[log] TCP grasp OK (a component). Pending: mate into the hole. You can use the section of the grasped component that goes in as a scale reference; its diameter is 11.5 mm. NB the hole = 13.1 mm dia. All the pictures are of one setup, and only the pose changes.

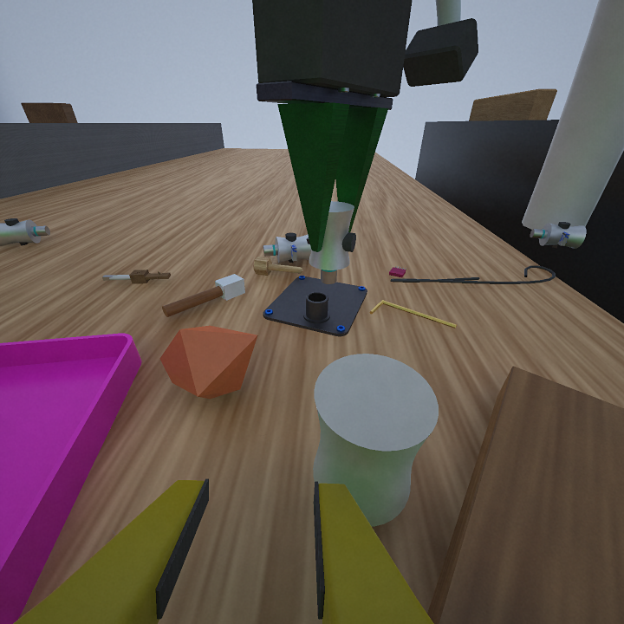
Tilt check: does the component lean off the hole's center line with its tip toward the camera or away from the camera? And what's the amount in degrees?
0°
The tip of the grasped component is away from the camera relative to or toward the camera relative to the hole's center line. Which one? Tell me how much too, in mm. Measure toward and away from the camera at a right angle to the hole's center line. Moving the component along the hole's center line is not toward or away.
5.0 mm toward
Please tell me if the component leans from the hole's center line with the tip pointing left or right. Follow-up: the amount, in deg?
0°
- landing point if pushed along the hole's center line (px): [327, 300]

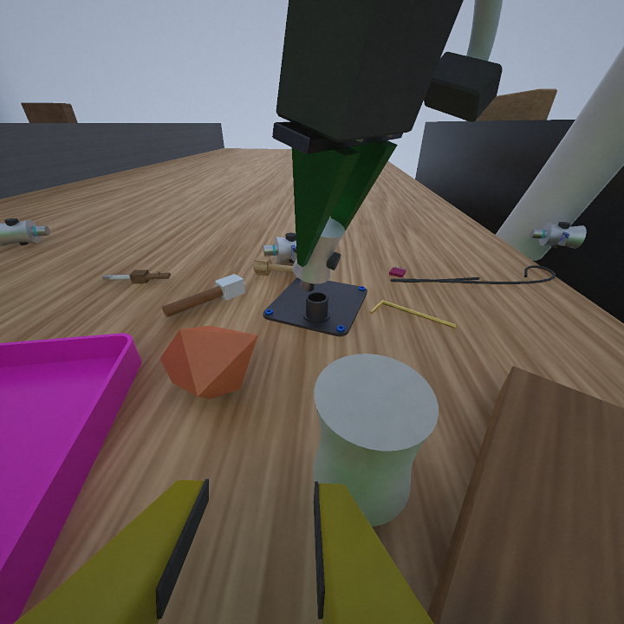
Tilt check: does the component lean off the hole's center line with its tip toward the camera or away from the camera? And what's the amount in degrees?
11° away
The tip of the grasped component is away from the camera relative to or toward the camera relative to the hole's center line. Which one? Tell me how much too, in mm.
4.2 mm away
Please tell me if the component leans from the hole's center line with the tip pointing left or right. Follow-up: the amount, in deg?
12° left
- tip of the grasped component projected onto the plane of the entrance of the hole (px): [307, 294]

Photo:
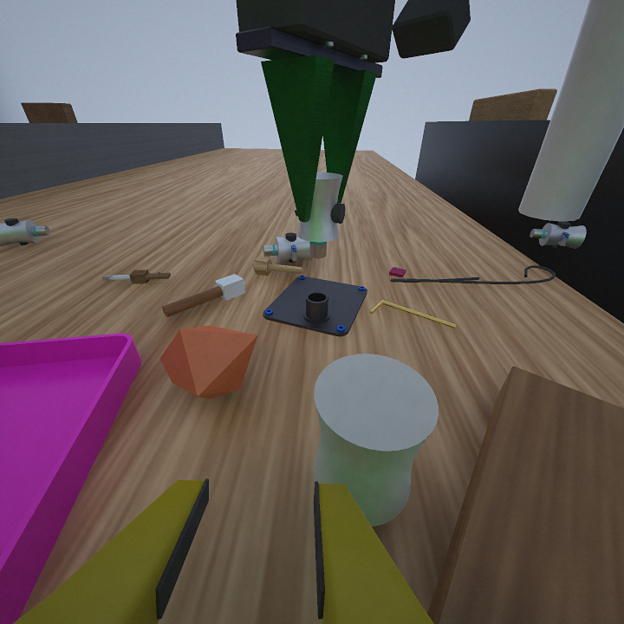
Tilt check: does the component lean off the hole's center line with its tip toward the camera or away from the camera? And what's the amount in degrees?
0°
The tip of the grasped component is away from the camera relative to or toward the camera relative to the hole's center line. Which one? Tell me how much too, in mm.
0.8 mm away
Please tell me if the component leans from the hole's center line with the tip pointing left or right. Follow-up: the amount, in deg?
0°
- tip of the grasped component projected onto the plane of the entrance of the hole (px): [317, 296]

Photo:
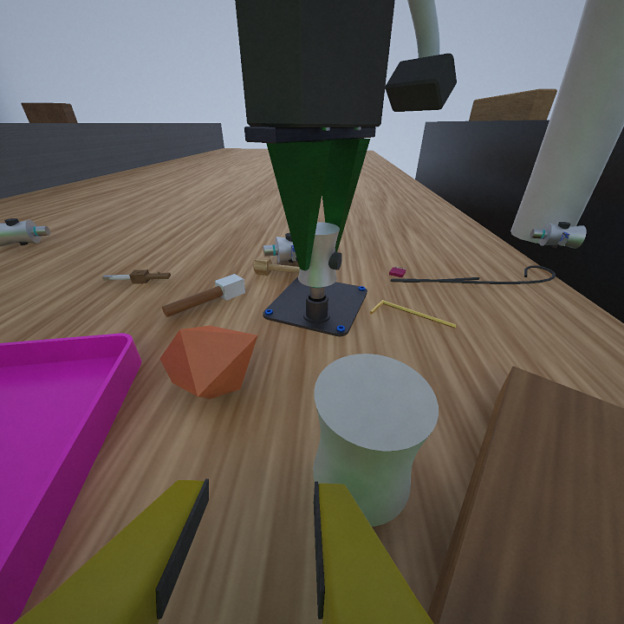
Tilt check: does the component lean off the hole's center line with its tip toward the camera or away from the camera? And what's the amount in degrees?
0°
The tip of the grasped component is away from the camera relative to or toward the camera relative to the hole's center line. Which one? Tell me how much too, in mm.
0.0 mm
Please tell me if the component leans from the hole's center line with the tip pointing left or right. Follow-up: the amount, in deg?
0°
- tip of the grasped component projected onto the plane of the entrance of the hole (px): [317, 296]

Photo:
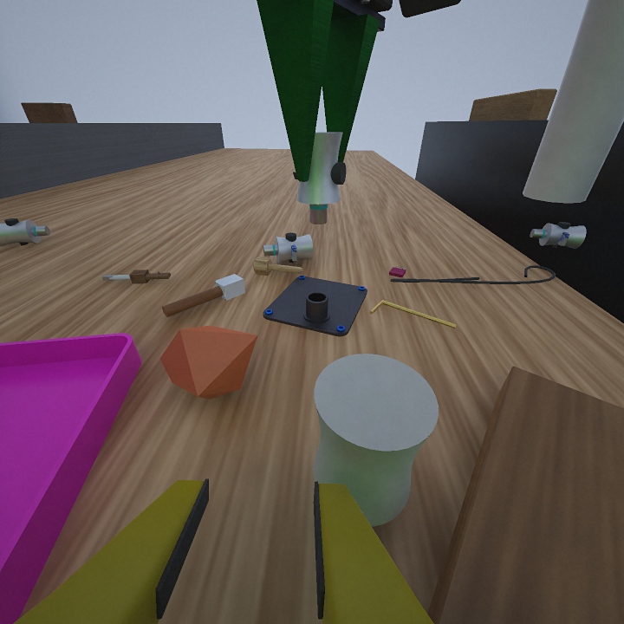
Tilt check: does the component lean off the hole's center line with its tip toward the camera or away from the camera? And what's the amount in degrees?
0°
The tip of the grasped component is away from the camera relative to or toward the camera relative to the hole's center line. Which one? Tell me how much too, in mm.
4.4 mm away
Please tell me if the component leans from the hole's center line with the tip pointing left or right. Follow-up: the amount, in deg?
1° right
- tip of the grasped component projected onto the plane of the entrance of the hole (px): [317, 294]
